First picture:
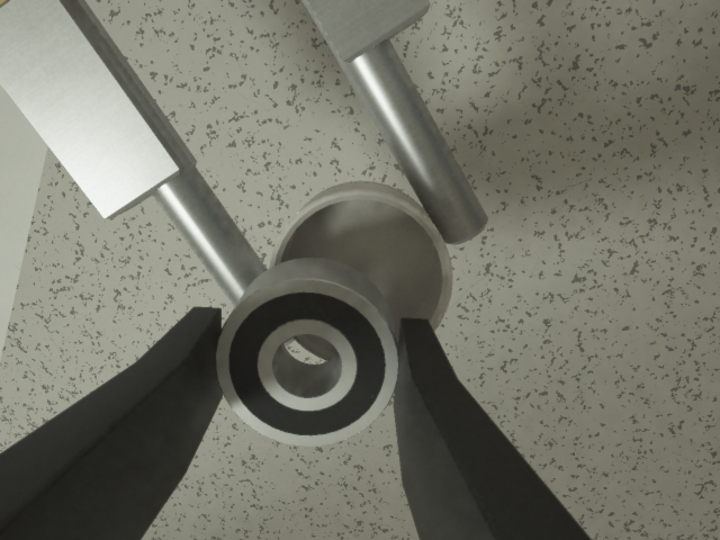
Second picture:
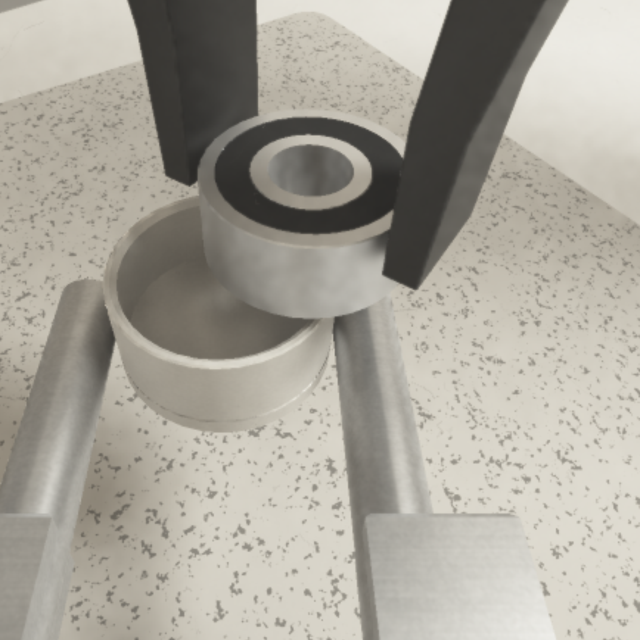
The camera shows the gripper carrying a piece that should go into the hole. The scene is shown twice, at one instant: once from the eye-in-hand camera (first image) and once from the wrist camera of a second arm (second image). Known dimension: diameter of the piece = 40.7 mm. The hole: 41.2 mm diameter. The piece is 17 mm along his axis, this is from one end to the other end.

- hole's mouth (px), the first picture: (360, 282)
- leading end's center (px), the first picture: (313, 336)
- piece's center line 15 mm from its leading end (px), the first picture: (308, 362)
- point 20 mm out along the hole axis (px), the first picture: (358, 307)
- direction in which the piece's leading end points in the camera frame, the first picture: [0.00, -0.28, 0.96]
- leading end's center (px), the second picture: (306, 239)
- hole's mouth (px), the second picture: (221, 268)
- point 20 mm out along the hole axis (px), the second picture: (215, 191)
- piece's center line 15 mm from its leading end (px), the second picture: (310, 179)
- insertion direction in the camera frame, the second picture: [0.00, 0.68, 0.74]
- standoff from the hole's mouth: 2.9 mm
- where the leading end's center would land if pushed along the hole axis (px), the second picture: (305, 250)
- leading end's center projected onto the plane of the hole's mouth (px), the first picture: (314, 331)
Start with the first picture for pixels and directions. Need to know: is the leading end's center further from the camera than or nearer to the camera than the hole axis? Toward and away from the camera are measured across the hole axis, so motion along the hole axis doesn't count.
further
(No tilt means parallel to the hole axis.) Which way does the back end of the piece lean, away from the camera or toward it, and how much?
Away from the camera, 2 degrees.
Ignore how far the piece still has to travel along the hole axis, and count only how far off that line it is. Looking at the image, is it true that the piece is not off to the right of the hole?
Yes
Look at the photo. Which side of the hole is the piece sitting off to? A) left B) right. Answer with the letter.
A
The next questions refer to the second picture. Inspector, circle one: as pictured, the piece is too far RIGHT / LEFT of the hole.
Right
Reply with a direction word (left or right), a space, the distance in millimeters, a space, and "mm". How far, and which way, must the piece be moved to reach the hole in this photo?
left 16.8 mm
